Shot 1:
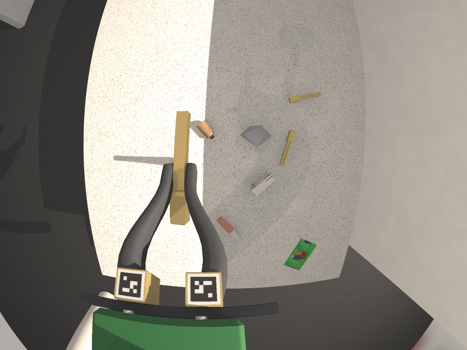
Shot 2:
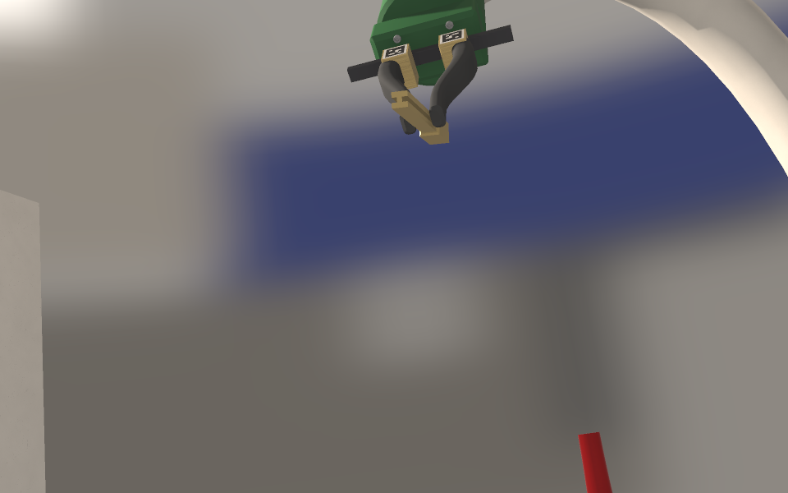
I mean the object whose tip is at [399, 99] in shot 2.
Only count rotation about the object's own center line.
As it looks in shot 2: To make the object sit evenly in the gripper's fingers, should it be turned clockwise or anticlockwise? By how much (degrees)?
anticlockwise, 8 degrees
